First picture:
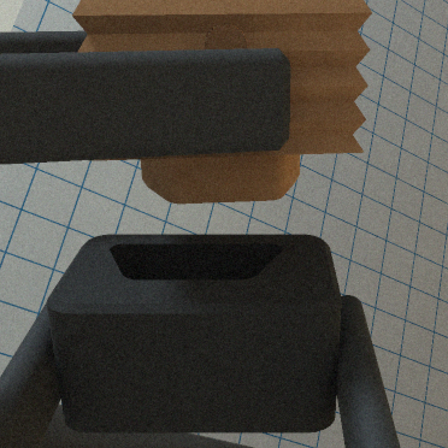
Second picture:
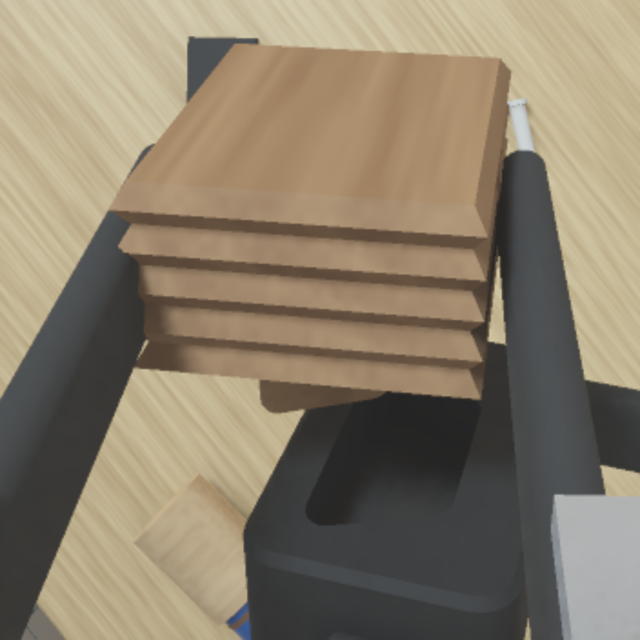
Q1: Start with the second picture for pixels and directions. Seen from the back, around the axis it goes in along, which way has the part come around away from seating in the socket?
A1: Counterclockwise

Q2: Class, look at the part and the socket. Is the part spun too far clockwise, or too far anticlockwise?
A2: anticlockwise

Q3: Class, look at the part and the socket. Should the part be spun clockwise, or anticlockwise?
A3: clockwise

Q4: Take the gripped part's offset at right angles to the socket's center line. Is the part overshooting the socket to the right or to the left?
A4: left

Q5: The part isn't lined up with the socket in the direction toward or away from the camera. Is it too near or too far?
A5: Too far
